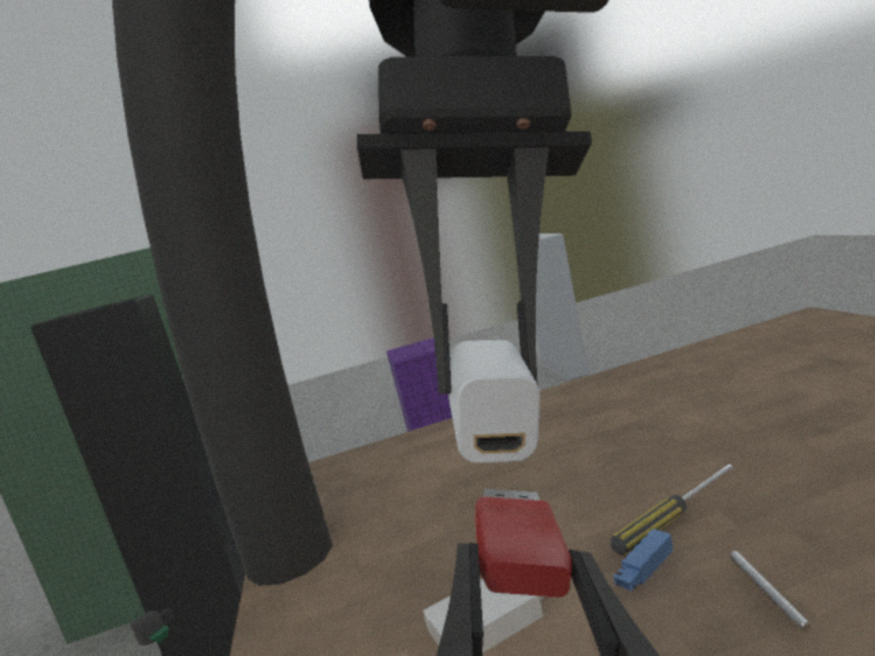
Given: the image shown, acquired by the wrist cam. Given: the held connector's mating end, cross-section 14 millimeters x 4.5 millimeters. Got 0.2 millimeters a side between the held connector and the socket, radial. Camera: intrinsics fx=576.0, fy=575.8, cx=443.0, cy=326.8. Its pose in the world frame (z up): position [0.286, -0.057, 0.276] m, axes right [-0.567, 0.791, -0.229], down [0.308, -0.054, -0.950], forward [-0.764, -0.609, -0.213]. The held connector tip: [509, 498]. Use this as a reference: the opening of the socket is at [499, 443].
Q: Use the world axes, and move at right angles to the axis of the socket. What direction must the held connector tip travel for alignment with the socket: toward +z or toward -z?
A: +z
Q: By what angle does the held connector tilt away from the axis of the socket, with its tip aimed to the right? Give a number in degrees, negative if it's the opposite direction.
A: 1
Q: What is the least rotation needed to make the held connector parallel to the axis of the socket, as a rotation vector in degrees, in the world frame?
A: [-8, 11, 2]
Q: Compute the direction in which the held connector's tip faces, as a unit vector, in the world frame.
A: [-0.80, -0.58, -0.15]
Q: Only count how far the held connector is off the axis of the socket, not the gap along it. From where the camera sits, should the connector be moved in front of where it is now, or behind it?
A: in front
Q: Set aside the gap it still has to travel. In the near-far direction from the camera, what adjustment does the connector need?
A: Move it nearer the camera.
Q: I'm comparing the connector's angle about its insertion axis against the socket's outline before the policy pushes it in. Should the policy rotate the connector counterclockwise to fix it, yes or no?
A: Yes.
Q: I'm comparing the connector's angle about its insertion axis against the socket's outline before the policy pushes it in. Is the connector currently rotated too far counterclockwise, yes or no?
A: No.
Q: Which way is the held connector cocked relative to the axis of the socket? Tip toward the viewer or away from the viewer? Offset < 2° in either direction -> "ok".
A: away
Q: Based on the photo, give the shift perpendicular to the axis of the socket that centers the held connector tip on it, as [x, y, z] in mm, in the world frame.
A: [-1.0, 1.5, 1.9]
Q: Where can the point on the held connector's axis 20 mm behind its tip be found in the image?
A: [516, 530]
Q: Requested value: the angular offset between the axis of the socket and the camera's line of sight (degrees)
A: 29
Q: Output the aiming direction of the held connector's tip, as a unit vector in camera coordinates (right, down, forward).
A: [0.03, -0.07, 1.00]
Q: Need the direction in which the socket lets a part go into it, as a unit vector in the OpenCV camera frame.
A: [-0.06, -0.28, 0.96]
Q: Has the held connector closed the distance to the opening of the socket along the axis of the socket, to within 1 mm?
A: no
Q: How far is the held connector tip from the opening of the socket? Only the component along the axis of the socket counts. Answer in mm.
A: 26.3 mm
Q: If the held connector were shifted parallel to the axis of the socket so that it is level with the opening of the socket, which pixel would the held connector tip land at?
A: [495, 450]
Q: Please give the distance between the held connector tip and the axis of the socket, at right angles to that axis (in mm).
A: 2.6
